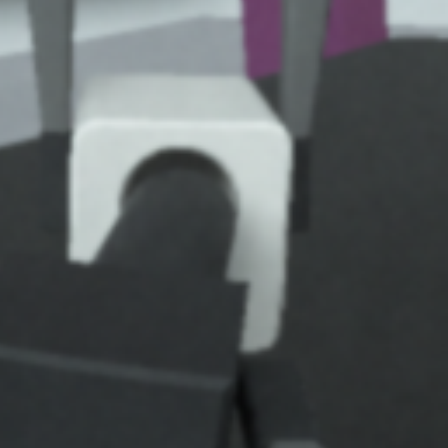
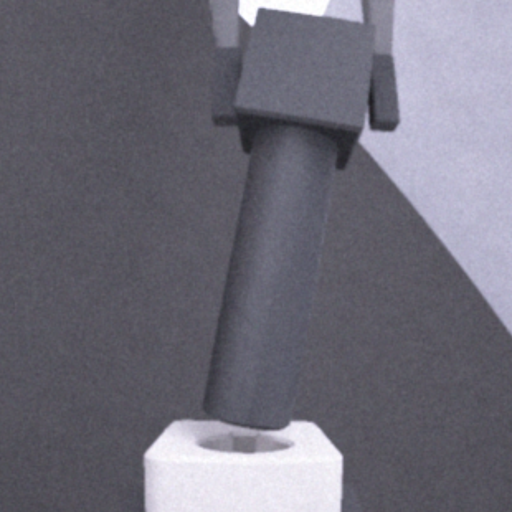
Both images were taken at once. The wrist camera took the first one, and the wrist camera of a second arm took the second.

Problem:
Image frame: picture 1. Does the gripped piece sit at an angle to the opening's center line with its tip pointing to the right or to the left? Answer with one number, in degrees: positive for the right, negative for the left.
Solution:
9
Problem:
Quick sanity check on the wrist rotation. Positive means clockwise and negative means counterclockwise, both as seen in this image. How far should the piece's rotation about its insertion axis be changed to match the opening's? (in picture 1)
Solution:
-3°
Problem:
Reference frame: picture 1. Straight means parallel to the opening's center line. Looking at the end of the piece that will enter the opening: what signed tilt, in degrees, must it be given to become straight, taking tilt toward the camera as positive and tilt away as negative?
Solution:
3°
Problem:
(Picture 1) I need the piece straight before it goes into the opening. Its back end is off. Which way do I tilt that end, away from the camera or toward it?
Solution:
Away from the camera.
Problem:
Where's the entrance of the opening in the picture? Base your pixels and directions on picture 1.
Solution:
(179, 203)
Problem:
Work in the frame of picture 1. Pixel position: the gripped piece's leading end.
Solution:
(180, 221)
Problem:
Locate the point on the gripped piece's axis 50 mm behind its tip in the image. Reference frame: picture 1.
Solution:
(144, 312)
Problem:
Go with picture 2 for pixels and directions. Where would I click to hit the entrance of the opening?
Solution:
(244, 442)
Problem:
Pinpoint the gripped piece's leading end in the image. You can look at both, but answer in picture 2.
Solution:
(245, 420)
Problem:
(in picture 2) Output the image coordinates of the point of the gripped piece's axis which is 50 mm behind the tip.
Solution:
(281, 224)
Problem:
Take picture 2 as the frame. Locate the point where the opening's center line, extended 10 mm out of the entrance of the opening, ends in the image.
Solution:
(245, 402)
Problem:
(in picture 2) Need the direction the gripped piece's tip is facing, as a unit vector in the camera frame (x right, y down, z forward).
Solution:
[-0.18, 0.97, -0.14]
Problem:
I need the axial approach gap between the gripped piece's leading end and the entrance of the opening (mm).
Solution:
5.2 mm
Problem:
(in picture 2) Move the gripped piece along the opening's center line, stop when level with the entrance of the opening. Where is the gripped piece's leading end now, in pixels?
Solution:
(245, 441)
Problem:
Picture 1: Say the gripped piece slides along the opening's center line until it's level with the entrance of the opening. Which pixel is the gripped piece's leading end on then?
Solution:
(178, 213)
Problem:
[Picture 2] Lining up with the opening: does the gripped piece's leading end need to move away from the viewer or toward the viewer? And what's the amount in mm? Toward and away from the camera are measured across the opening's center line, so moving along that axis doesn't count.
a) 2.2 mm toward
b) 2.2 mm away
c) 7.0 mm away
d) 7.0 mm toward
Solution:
a
